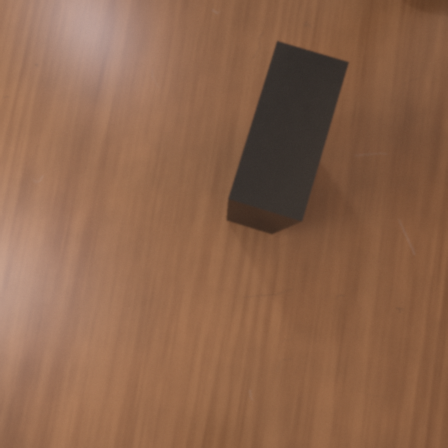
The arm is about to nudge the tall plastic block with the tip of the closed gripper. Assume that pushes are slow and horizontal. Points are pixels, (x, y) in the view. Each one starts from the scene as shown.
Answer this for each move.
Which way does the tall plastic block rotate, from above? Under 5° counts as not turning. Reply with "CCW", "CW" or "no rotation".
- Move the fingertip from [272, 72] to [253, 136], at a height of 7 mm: CCW
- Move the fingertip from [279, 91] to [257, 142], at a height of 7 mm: CCW
